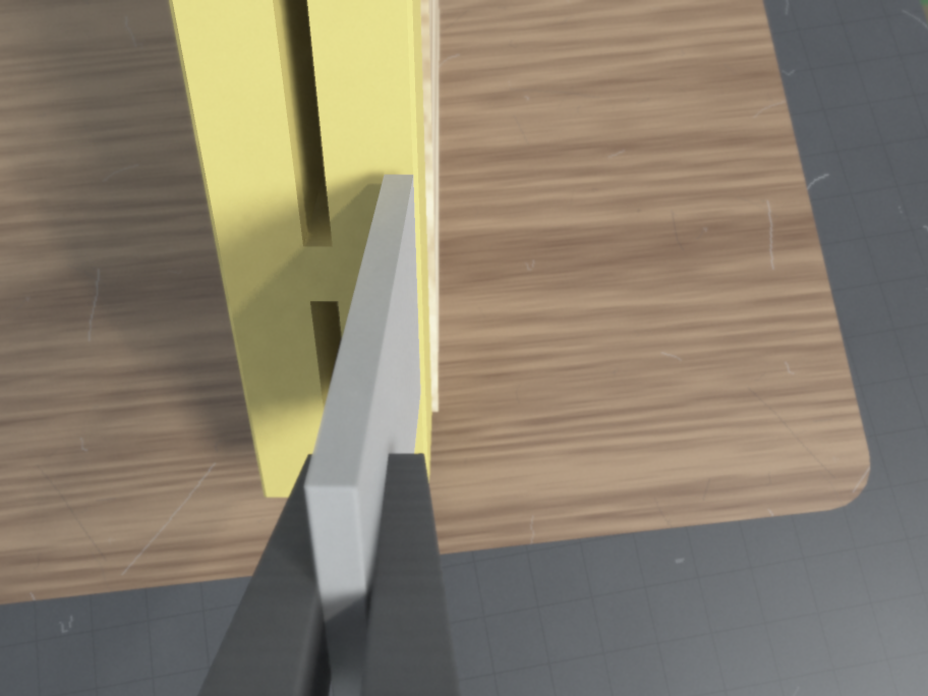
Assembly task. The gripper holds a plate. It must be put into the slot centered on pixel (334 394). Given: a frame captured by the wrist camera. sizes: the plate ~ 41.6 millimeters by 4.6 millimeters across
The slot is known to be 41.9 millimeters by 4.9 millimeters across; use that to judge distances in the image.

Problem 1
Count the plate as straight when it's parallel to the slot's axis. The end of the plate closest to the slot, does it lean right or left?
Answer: It leans right.

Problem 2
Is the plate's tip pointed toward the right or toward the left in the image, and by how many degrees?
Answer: Toward the right, 2°

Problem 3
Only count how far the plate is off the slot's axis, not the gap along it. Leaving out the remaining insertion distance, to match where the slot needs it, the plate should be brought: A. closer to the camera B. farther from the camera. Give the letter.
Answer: B

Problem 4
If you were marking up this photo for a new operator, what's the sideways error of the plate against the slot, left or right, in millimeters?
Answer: Right, 10 mm

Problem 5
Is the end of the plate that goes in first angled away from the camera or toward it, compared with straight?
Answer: away

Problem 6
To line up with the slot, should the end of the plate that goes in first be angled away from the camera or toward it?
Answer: toward
